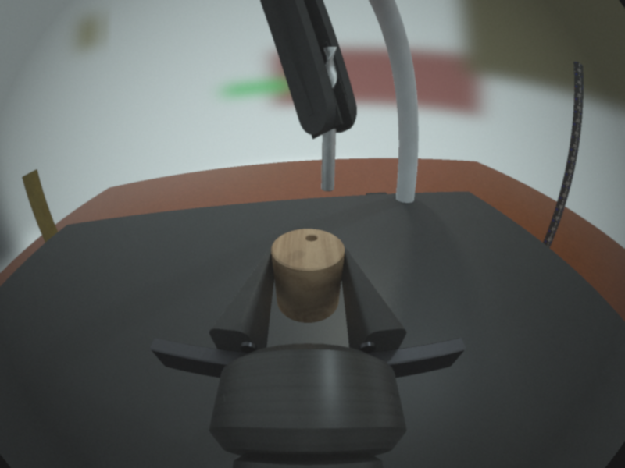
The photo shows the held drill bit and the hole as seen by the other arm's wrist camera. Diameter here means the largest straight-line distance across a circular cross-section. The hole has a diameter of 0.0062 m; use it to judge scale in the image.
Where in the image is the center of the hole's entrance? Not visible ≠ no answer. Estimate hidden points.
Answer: (311, 237)
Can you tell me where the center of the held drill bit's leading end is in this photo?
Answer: (327, 189)
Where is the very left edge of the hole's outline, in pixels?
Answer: (305, 237)
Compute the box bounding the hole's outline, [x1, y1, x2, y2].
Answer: [305, 234, 317, 240]
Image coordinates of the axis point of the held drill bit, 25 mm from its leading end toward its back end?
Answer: (329, 135)
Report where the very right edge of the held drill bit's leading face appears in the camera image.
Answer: (332, 189)
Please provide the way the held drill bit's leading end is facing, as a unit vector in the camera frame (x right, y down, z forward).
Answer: [0.00, 0.88, 0.48]
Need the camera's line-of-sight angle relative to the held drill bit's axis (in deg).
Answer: 70°
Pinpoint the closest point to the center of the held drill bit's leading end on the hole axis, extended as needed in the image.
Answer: (311, 187)
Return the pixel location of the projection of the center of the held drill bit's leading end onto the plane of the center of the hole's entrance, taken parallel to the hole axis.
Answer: (325, 240)
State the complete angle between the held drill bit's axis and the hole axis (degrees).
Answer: 0°
